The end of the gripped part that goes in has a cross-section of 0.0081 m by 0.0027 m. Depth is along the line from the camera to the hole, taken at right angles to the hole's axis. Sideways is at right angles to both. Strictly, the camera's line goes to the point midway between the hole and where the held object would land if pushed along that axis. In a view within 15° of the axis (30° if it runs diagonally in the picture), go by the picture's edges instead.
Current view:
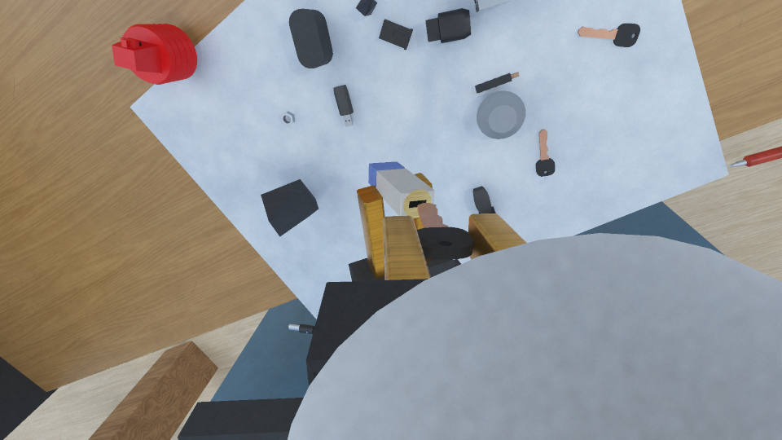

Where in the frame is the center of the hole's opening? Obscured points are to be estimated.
(417, 203)

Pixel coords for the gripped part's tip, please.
(426, 205)

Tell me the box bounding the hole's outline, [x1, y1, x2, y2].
[408, 199, 426, 208]

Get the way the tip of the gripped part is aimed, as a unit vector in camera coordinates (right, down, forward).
[-0.04, -0.33, 0.94]

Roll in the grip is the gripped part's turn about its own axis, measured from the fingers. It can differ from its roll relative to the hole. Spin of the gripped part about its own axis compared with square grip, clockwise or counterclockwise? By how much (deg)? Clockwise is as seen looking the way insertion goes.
0°

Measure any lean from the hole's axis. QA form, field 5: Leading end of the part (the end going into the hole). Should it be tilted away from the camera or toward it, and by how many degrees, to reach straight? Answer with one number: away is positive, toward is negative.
-19°

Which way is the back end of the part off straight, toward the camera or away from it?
Toward the camera, by 19°.

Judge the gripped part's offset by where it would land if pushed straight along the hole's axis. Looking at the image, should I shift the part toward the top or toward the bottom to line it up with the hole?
Shift it toward the bottom of the image.

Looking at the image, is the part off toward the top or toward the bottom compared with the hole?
It's off toward the top of the image.

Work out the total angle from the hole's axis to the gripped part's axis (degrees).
21°
